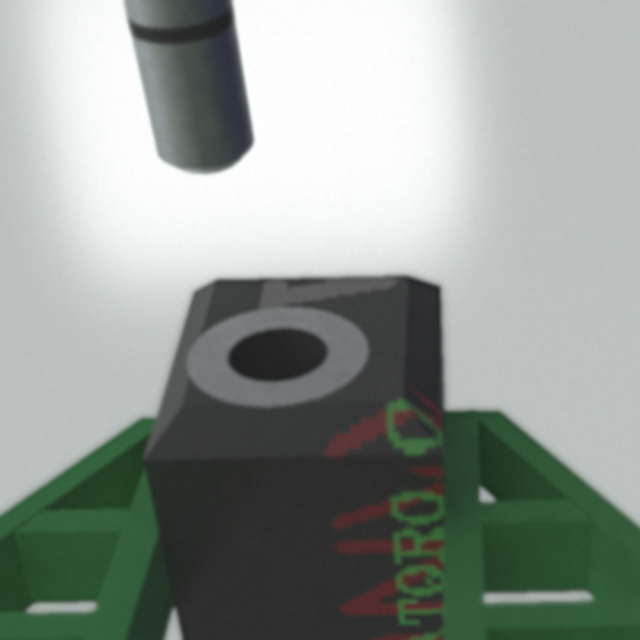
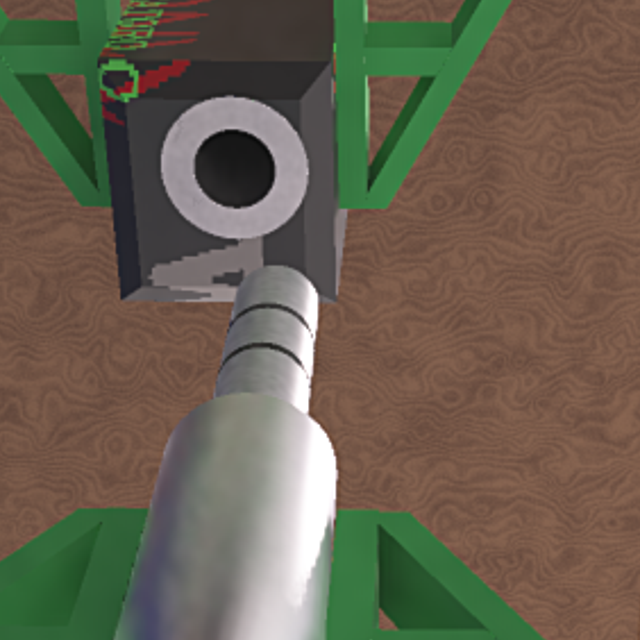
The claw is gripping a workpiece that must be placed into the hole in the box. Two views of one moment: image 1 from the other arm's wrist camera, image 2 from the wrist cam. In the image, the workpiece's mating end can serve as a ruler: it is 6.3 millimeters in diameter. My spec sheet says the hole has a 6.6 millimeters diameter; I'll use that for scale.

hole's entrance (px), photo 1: (278, 354)
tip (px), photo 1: (208, 158)
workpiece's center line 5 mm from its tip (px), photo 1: (194, 85)
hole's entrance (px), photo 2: (234, 169)
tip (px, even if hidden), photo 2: (277, 300)
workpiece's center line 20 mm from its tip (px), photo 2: (260, 406)
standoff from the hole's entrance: 10.7 mm
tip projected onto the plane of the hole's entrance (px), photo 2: (287, 246)
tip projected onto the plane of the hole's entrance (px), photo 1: (229, 304)
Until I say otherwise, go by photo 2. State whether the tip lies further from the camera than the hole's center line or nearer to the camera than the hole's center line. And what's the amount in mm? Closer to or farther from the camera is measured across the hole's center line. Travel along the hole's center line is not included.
5.2 mm further
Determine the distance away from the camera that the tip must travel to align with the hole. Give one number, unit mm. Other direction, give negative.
-5.2
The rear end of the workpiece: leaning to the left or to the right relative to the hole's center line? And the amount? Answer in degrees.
0°
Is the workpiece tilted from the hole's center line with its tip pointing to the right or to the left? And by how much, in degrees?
0°
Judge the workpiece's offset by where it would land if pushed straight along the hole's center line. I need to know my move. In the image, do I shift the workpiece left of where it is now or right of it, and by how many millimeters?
Left of it, 5.5 mm
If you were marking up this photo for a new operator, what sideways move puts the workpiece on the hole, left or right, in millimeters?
Left, 5.5 mm
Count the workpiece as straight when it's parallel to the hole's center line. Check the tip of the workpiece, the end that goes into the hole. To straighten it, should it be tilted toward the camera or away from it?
Toward the camera
